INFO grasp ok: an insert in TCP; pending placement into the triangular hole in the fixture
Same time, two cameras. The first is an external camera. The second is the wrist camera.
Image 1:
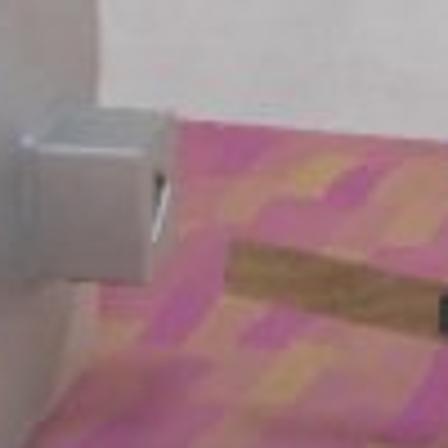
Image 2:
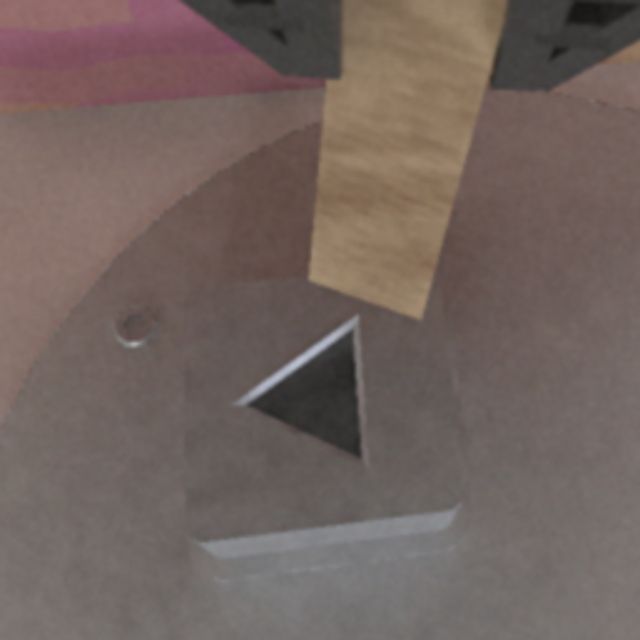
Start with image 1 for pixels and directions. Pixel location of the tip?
[233, 257]
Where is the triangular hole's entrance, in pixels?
[159, 197]
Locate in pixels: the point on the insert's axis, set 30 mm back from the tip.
[405, 296]
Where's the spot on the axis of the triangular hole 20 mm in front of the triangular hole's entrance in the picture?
[276, 204]
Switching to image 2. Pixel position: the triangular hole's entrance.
[320, 395]
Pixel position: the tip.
[376, 271]
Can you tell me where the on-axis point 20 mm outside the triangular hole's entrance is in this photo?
[310, 348]
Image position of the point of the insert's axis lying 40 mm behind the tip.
[423, 19]
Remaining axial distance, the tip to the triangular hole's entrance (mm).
13.8 mm
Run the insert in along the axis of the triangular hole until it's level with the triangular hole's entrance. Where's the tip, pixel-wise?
[376, 310]
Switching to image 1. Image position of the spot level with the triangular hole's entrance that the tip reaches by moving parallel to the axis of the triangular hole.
[152, 252]
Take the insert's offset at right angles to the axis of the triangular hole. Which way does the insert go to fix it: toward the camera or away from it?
Away from the camera, 3.5 mm.
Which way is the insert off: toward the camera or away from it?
Toward the camera, 3.5 mm.
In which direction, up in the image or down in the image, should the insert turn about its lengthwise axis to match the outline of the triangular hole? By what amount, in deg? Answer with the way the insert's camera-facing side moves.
Up, 5 degrees
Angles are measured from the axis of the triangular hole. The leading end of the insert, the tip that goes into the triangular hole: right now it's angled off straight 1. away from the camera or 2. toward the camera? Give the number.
1
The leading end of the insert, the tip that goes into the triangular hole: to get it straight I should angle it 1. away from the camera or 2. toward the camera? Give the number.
2
